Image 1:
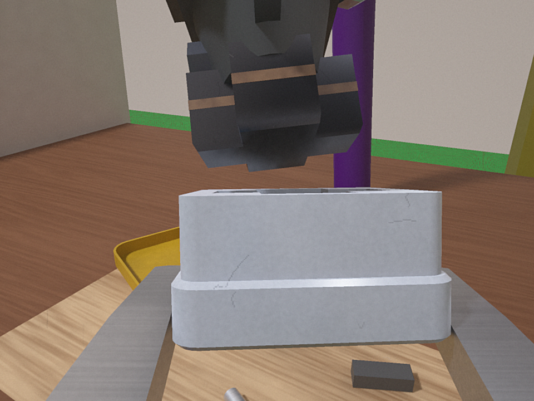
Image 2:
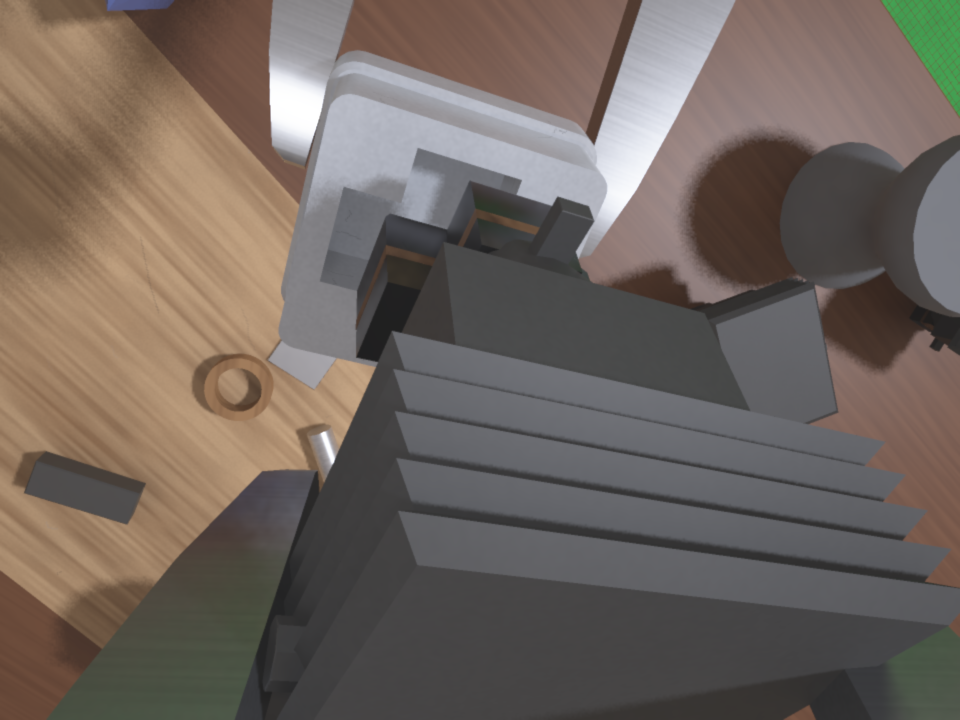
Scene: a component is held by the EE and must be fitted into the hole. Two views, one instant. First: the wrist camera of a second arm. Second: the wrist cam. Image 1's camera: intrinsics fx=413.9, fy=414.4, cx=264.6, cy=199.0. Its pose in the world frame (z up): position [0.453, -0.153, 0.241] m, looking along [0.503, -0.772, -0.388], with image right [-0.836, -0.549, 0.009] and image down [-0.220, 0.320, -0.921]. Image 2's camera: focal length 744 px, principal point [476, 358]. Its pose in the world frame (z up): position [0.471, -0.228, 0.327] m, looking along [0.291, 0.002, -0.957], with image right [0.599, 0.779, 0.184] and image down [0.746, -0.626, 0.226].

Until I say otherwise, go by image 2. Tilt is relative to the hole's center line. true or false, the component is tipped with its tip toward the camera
true
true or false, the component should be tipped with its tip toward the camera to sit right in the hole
false
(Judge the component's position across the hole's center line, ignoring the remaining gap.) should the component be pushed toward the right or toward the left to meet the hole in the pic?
toward the left
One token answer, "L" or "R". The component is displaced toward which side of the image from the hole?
R
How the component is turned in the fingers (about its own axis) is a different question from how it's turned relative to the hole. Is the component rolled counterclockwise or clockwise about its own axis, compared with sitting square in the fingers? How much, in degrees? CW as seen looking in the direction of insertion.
Clockwise, 21 degrees
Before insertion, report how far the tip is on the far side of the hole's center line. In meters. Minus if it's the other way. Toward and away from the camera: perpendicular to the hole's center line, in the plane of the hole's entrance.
-0.001
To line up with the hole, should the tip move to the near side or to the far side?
Far side
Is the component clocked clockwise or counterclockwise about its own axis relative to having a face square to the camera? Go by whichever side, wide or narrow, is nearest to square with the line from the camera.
Clockwise
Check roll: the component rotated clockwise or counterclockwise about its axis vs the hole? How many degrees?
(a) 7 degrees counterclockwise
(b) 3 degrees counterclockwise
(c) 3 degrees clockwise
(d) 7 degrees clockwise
c
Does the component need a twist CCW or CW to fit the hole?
It needs a 3° twist CCW.
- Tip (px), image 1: [278, 152]
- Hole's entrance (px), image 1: [297, 190]
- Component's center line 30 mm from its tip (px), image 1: [260, 13]
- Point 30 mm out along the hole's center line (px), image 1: [295, 43]
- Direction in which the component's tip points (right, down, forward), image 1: [0.12, 0.98, -0.15]
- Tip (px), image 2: [472, 275]
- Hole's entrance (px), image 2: [436, 264]
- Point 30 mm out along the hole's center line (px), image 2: [445, 368]
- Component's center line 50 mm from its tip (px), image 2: [519, 583]
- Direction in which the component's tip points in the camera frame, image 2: [-0.10, -0.71, 0.70]
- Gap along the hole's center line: 0.008 m
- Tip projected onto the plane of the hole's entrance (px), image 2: [468, 253]
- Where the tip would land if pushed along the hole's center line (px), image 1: [278, 191]
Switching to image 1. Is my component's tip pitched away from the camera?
No.
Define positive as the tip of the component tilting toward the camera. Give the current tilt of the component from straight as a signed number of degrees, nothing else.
11
